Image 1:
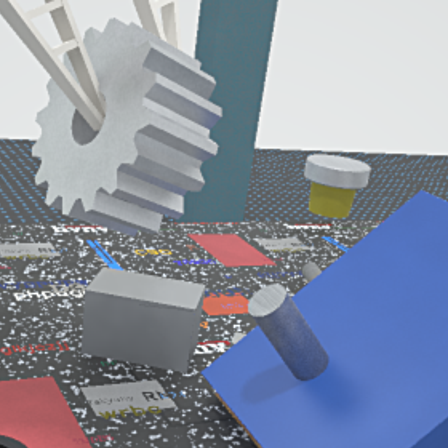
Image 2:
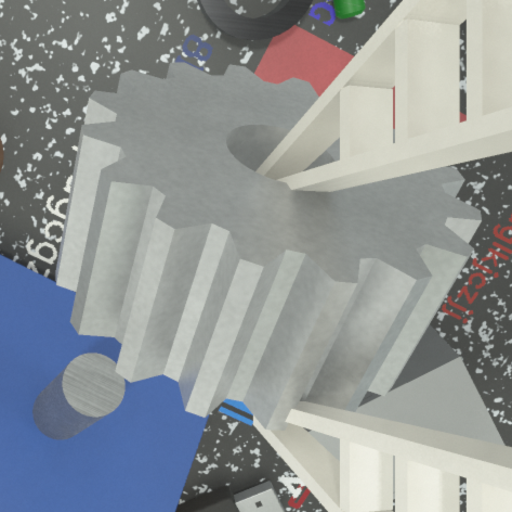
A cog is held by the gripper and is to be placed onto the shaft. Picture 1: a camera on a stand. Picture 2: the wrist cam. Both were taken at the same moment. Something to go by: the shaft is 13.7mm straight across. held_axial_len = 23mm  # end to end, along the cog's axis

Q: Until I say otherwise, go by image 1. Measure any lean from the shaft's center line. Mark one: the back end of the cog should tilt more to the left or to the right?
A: right
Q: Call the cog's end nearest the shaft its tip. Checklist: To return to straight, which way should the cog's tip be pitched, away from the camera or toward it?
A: The tip should be pitched 20° toward the camera.
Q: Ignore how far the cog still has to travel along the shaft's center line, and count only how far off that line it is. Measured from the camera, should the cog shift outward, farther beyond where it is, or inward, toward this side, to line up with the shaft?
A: Inward
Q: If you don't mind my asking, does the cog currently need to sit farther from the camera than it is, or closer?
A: closer
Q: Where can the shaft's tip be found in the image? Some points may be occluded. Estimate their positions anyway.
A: [266, 300]
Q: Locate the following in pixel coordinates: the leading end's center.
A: [154, 147]
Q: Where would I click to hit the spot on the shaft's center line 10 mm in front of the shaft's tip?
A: [252, 278]
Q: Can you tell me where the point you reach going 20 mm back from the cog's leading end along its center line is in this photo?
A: [96, 121]
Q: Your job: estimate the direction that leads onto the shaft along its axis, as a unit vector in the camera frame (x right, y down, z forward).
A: [0.51, 0.60, 0.61]
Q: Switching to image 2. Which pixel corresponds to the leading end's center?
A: [230, 292]
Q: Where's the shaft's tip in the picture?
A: [94, 384]
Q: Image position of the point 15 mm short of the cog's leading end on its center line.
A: [262, 204]
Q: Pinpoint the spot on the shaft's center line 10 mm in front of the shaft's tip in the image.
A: [106, 374]
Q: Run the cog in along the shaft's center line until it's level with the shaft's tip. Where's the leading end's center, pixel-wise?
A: [110, 384]
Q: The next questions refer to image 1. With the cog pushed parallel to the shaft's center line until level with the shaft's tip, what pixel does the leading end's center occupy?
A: [258, 299]
